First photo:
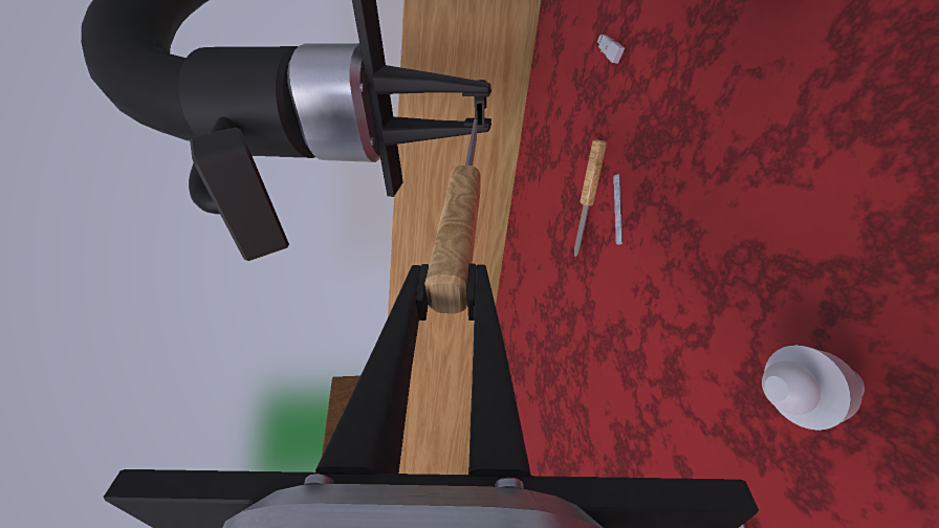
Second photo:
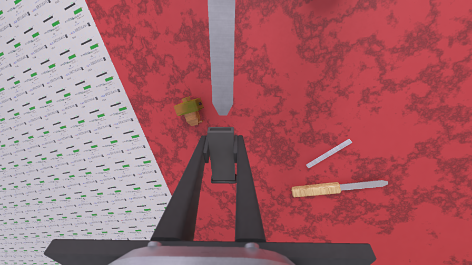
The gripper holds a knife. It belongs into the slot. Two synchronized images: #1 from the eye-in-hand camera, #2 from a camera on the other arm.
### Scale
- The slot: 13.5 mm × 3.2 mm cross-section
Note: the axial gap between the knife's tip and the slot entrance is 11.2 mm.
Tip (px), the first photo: (476, 124)
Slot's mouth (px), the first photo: (479, 114)
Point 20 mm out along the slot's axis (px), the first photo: (479, 125)
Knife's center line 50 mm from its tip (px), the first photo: (469, 161)
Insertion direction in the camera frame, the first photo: [0.03, -0.61, 0.79]
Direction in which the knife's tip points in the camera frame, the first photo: [0.08, -0.65, 0.76]
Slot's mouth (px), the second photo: (220, 129)
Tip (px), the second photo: (222, 115)
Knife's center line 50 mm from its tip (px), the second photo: (221, 20)
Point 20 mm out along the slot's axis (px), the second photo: (218, 100)
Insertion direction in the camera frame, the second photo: [0.02, 0.84, 0.54]
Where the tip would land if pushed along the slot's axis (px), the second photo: (223, 130)
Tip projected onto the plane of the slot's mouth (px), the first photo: (476, 118)
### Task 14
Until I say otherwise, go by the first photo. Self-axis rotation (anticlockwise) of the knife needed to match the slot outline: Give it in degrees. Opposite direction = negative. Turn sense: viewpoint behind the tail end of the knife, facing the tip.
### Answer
0
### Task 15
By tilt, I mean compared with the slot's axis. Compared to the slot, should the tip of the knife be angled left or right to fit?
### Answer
Left.
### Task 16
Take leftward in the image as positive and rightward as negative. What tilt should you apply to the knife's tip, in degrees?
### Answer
3°
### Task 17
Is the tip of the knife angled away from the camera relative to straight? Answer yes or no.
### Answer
no
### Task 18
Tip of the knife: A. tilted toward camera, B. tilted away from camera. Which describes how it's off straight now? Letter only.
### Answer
A
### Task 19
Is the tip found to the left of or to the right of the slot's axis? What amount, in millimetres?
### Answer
Left, 1.7 mm
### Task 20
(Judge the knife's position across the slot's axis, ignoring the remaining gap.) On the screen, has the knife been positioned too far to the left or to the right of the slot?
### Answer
It has been positioned too far to the left.
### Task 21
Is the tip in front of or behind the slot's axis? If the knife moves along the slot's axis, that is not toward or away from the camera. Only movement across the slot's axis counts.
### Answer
Behind
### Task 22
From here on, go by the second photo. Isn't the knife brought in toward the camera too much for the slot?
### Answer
Yes
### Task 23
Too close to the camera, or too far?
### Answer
Too close.
